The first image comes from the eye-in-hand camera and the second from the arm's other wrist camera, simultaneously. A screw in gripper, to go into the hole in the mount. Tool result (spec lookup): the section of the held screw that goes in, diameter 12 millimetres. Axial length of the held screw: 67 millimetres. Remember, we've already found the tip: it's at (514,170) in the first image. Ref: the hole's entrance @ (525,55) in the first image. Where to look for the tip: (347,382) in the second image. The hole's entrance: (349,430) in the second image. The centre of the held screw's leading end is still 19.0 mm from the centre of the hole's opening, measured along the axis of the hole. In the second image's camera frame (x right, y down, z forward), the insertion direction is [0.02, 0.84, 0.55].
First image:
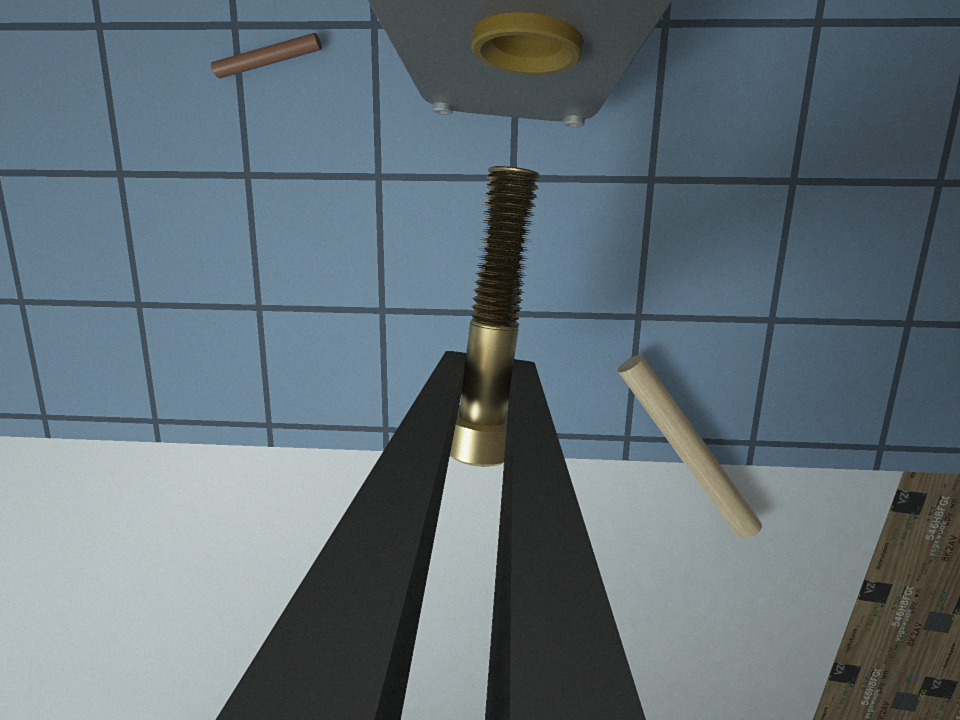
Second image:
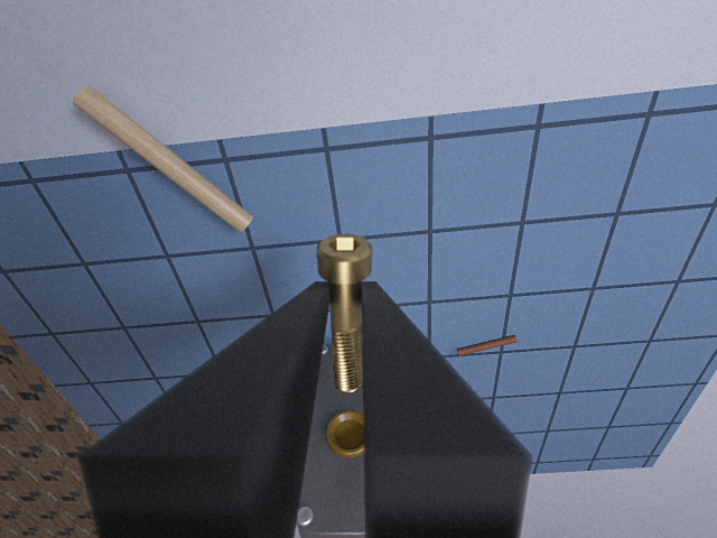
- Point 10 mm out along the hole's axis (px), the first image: (519,112)
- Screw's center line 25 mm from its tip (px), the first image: (499,285)
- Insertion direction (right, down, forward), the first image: [0.10, -0.97, -0.23]
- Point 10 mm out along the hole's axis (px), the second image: (348,416)
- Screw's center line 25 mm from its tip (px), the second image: (346,339)
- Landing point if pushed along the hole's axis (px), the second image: (349,409)
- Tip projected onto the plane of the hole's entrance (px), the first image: (525,75)
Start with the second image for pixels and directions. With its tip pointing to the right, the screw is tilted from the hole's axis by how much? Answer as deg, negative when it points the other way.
-1
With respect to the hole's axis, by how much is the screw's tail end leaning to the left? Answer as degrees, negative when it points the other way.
-1
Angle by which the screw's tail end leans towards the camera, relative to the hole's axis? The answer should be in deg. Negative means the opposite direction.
-1
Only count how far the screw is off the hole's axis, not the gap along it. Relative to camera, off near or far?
Far
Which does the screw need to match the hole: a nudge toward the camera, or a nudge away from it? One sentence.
It needs a nudge toward the camera.
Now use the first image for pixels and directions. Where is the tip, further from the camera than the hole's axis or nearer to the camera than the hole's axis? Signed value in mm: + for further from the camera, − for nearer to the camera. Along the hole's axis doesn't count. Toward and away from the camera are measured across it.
10
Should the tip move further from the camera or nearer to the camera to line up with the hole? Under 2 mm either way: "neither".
Nearer
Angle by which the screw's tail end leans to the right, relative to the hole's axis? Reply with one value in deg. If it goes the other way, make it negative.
-1
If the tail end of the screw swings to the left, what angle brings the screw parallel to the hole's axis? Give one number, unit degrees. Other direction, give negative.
-1
